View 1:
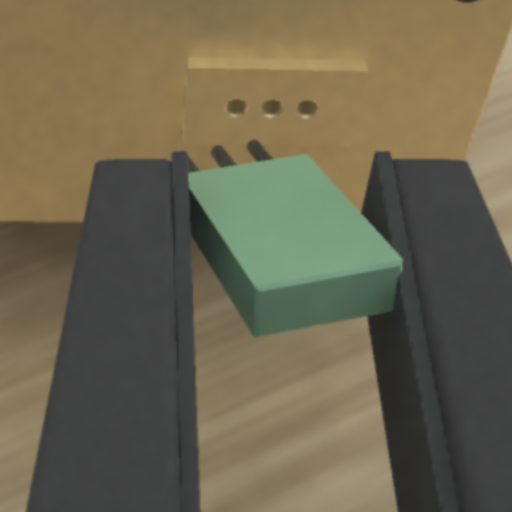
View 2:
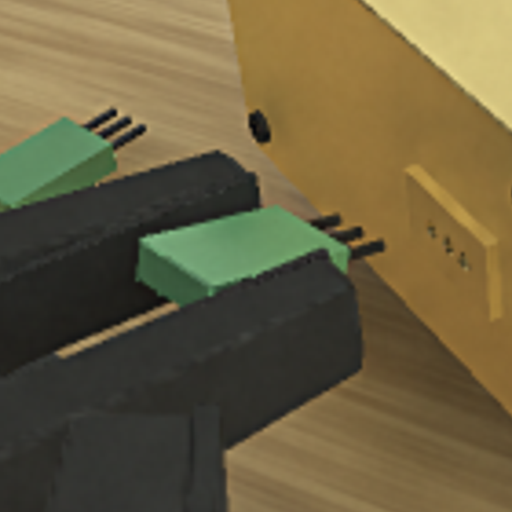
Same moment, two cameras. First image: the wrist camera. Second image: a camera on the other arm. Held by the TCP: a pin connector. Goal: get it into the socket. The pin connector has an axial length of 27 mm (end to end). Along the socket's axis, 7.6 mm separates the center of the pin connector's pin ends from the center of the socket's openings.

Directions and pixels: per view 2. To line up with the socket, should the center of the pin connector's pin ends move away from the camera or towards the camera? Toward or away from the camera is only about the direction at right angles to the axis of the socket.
towards
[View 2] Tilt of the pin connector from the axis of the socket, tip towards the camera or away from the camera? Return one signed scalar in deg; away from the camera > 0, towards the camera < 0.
24
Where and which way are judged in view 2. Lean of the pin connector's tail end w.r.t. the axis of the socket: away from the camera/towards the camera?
towards
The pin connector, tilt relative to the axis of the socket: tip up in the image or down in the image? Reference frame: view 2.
down
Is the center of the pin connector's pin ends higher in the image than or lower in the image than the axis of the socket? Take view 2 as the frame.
higher
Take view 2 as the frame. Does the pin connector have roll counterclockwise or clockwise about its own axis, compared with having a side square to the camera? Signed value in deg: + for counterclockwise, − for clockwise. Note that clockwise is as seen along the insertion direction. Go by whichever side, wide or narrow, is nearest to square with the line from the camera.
-34
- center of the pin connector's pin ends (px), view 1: (217, 151)
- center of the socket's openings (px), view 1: (271, 108)
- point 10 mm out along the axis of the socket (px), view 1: (279, 183)
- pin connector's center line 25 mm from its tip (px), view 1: (321, 290)
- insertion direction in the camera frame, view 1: [0.00, -0.78, 0.62]
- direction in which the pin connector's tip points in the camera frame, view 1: [-0.25, -0.50, 0.83]
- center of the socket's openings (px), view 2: (447, 244)
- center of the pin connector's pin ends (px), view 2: (359, 232)
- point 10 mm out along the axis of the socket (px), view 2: (367, 279)
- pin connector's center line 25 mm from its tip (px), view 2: (184, 279)
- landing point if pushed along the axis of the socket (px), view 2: (419, 206)
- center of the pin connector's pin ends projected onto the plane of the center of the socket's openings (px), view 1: (214, 95)
